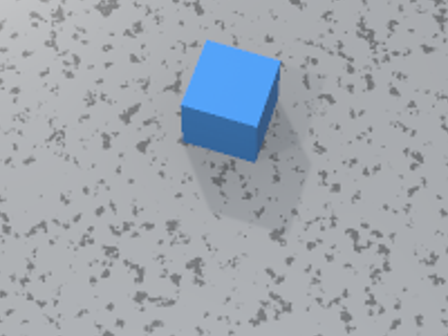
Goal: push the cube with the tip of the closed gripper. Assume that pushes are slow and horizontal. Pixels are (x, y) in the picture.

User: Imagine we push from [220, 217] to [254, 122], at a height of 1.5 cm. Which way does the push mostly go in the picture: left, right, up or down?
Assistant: up

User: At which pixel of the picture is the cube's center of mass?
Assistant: [231, 101]

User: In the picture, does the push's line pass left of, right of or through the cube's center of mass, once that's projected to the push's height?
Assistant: Right of it

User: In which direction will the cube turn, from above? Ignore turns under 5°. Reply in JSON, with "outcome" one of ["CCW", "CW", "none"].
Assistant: {"outcome": "CCW"}
